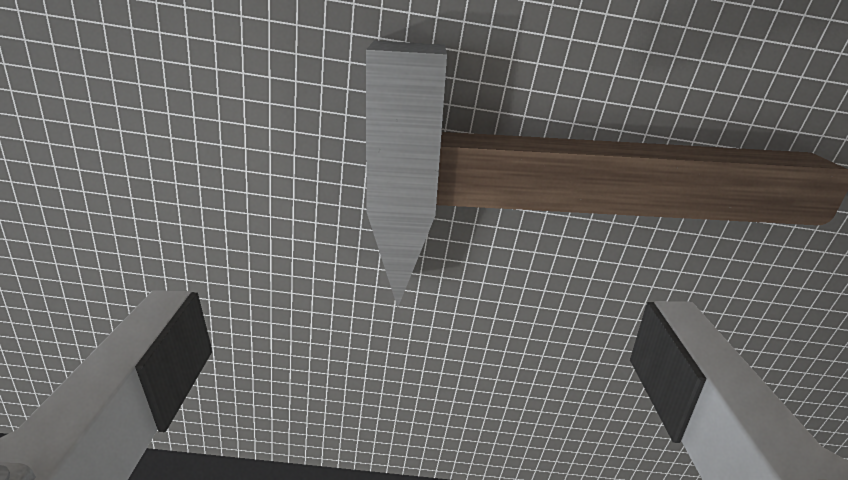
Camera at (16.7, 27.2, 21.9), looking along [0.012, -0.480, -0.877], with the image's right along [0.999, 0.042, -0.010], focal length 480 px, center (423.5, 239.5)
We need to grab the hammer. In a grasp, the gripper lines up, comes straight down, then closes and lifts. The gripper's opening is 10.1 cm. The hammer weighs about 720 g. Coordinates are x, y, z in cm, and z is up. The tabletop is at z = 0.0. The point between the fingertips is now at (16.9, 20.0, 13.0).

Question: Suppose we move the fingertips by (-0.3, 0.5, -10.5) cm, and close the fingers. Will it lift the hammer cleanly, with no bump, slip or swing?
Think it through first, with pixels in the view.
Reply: Open fingertips: (298, 155) and (537, 160)
Their height above the table: 2.5 cm
Way in: clear.
The fingers overlap it by 0.5 cm from their tips.
Width at the pads: 3.0 cm
Once gripped, the pads press on it head-on.
Weight: about 720 g
Center of mass: (425, 161), 1.1 cm horizontally from the middle of where it's gripped
The pads can hold that.
Answer: Yes
